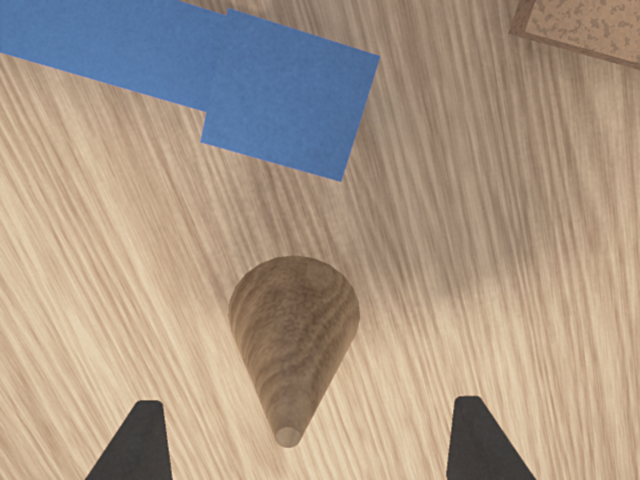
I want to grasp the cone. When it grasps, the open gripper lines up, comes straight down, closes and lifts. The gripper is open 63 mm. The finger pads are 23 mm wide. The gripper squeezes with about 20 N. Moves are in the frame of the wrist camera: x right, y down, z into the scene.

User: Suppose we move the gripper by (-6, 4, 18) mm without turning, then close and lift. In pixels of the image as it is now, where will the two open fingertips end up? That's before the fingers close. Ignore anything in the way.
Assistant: (166, 428) and (408, 424)

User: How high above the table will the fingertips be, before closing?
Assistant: 52 mm

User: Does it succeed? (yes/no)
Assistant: yes

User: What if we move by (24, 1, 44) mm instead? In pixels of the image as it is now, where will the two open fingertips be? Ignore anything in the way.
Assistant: (290, 390) and (491, 387)

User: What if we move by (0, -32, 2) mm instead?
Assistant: (170, 296) and (447, 294)

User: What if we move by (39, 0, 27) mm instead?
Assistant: (339, 403) and (565, 400)

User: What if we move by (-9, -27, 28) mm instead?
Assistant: (168, 304) and (392, 302)

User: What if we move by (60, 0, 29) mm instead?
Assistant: (412, 401) and (633, 398)

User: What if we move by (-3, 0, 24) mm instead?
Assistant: (183, 407) and (414, 403)
